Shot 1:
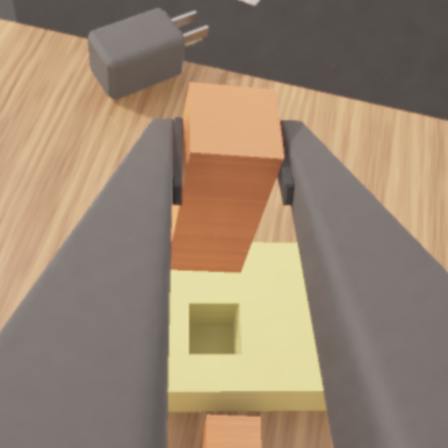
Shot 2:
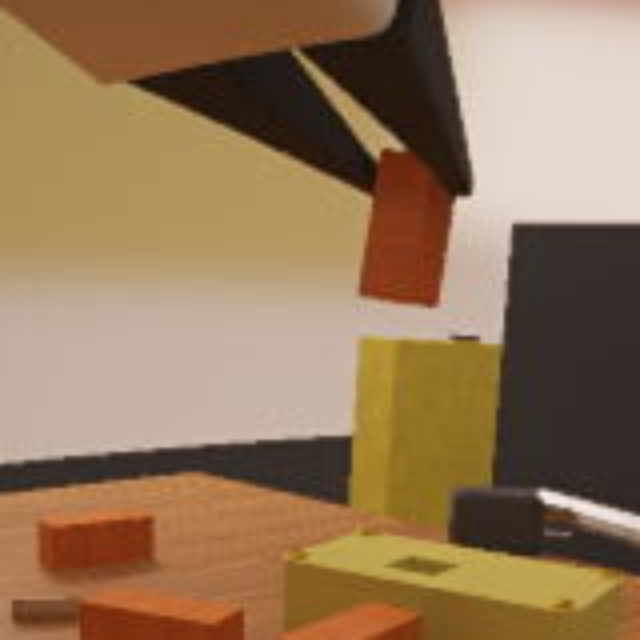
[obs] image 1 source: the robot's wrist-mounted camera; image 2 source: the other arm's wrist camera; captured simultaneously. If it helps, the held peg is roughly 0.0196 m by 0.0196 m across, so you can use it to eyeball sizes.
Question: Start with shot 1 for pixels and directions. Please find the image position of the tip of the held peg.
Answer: (203, 238)

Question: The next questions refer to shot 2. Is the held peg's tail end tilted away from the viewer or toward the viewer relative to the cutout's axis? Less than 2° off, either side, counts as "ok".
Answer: ok

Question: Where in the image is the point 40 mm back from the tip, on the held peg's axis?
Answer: (417, 183)

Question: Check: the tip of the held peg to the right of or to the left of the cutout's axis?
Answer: Left

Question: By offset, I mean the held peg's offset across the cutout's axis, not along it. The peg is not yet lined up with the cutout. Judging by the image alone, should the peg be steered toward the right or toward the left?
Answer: Toward the right

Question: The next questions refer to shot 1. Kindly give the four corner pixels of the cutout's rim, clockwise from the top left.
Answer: (188, 302), (239, 302), (242, 354), (188, 354)

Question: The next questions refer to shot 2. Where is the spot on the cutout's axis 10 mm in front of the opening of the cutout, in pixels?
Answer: (424, 537)

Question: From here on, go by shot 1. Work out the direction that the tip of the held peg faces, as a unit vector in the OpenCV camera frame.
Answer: [-0.17, 0.65, 0.74]

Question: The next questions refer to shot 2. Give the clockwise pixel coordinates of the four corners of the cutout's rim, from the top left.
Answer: (382, 566), (410, 556), (461, 565), (435, 576)

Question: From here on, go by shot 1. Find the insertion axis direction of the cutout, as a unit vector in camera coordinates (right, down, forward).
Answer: [-0.10, 0.61, 0.78]

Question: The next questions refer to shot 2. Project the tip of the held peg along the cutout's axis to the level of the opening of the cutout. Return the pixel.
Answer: (381, 565)

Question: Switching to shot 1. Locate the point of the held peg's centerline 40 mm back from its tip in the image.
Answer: (227, 146)

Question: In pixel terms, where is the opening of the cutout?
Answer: (214, 328)

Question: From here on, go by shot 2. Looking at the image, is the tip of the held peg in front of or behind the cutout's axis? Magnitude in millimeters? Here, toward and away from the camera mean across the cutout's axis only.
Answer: In front, 3 mm

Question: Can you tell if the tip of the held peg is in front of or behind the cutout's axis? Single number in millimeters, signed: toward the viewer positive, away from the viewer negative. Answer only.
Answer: 3

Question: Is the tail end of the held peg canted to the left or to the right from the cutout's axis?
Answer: Right

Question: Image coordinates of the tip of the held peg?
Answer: (397, 302)

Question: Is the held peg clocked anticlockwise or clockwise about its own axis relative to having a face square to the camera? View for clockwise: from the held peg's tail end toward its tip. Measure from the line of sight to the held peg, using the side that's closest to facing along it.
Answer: Clockwise

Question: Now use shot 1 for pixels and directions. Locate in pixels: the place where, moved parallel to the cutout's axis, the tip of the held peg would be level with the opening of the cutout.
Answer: (186, 352)

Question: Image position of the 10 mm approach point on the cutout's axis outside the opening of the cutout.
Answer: (217, 317)

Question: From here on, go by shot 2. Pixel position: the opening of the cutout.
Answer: (422, 565)
